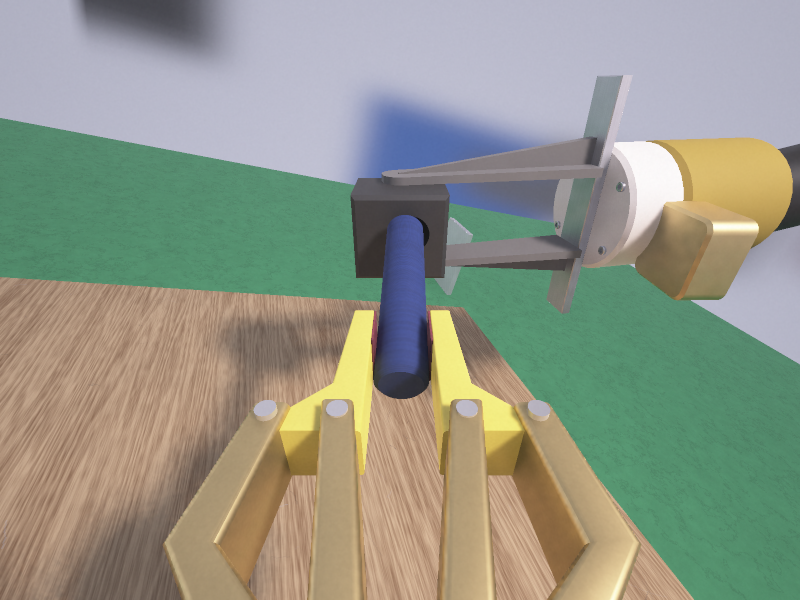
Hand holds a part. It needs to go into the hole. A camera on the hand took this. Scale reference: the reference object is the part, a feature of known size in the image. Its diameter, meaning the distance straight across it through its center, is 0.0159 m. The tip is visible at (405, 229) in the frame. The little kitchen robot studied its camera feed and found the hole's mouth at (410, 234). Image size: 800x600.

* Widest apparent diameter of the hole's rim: 37 px
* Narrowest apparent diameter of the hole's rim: 36 px
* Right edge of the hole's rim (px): (429, 233)
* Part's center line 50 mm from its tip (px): (403, 306)
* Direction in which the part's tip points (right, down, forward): [0.02, -0.68, 0.73]
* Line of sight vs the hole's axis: 20 degrees
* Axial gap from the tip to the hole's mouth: 3 mm
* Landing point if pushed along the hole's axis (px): (405, 227)
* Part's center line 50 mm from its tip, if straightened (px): (406, 280)
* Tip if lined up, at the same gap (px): (410, 236)
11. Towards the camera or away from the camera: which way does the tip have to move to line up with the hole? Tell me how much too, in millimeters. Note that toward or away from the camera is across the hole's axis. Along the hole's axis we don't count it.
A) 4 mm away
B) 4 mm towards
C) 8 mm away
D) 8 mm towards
A
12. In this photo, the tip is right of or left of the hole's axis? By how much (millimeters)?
Left, 2 mm
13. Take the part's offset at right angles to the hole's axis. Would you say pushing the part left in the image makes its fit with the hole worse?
Yes
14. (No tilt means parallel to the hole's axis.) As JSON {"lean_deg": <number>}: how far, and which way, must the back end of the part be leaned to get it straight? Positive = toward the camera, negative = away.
{"lean_deg": 12}
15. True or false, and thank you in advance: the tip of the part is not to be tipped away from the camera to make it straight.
False
